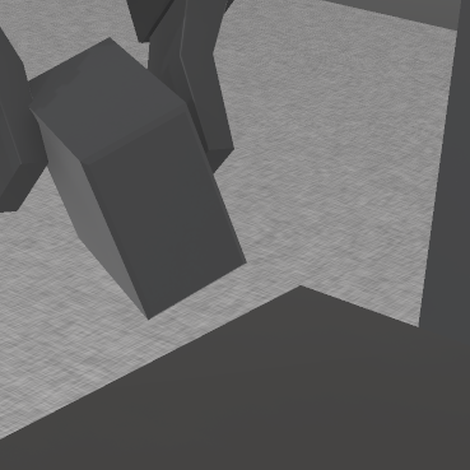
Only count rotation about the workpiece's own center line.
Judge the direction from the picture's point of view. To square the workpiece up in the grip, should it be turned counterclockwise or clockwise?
Clockwise
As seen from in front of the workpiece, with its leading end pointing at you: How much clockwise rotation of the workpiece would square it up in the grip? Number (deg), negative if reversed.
27
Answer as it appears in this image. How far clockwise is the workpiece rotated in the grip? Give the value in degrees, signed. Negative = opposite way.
-27
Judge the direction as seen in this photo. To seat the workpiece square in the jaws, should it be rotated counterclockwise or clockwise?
Clockwise
